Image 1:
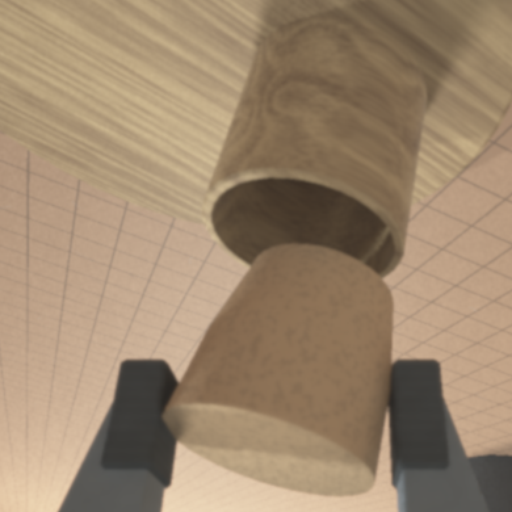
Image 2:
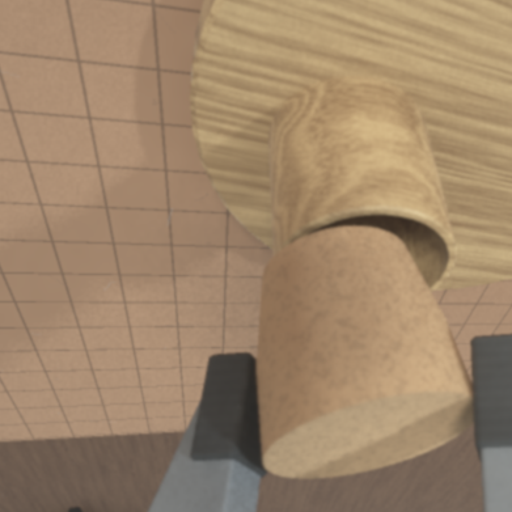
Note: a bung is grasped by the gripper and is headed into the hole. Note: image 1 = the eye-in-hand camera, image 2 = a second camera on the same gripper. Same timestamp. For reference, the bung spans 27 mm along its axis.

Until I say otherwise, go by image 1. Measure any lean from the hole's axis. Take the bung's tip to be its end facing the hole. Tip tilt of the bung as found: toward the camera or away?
As found, the tip is tilted 3° away from the camera.
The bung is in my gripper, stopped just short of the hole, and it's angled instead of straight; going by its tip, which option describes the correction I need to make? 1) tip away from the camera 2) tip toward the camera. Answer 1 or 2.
2
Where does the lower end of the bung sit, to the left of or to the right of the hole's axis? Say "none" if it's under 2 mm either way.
Right
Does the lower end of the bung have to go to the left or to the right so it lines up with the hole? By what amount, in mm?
Left, 4.7 mm
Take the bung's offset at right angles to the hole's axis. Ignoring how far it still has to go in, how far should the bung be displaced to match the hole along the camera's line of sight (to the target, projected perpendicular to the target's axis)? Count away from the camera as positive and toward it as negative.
-6.4 mm
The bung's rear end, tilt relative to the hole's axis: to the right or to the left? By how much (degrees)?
Left, 5°
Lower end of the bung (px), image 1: [322, 290]
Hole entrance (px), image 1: [302, 238]
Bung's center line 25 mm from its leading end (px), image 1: [271, 443]
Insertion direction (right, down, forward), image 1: [0.17, -0.86, 0.48]
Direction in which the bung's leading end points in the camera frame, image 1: [0.26, -0.81, 0.53]
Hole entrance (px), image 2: [367, 268]
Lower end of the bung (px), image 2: [337, 271]
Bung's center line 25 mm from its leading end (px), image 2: [372, 427]
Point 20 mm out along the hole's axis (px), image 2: [383, 378]
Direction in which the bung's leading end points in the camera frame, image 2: [-0.26, -0.82, 0.50]
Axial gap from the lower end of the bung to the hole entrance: 4.3 mm
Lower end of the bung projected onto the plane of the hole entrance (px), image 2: [334, 249]
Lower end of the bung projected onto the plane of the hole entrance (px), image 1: [327, 267]
